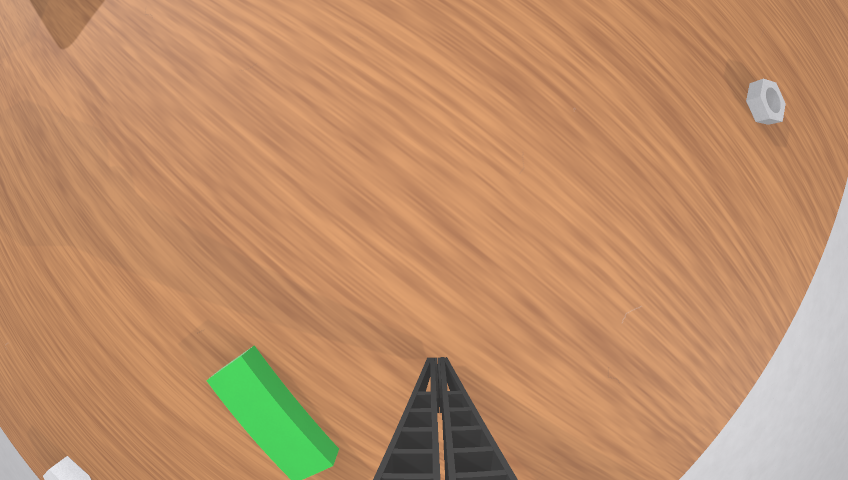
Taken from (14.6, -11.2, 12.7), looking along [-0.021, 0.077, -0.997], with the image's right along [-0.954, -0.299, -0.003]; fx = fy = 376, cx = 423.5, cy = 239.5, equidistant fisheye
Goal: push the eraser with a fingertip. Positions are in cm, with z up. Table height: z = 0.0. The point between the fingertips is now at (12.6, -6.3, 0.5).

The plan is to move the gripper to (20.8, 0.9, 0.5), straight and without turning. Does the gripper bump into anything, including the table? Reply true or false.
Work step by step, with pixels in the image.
Path of the gripper's tip: (437, 364) to (207, 439)
Height above the table: 0.5 cm to 0.5 cm
After 5.1 cm, a finger hits the eraser at (297, 428).
Answer: true
